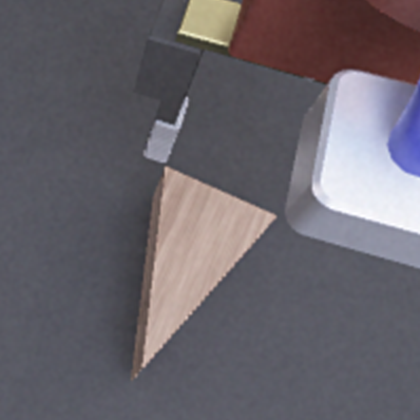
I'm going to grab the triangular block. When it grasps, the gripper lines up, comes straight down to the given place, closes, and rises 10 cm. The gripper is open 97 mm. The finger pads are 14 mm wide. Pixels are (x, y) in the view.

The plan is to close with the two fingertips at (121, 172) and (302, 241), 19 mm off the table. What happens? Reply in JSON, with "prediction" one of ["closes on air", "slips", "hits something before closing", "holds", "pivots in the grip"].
{"prediction": "holds"}
